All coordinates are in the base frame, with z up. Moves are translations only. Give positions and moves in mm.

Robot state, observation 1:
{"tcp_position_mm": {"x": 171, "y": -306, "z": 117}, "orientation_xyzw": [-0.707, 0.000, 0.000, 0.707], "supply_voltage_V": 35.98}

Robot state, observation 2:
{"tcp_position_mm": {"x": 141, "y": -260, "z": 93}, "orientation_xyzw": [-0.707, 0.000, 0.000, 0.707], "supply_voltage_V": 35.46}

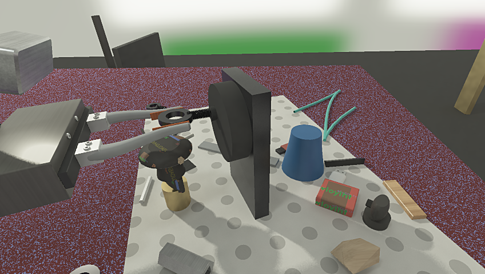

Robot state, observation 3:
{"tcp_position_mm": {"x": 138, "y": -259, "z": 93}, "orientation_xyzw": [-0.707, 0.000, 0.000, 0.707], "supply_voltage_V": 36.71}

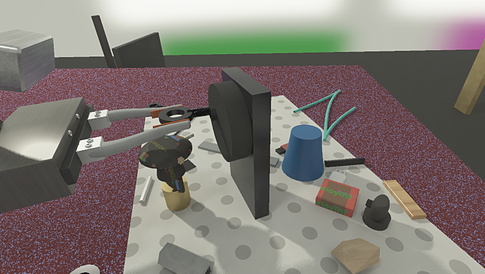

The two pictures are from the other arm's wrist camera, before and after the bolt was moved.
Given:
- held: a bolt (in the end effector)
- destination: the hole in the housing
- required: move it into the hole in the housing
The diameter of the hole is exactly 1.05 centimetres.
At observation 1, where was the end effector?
{"x": 171, "y": -306, "z": 117}

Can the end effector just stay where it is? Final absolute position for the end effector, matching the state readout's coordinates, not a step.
{"x": 138, "y": -259, "z": 93}

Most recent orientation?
[-0.707, 0.000, 0.000, 0.707]
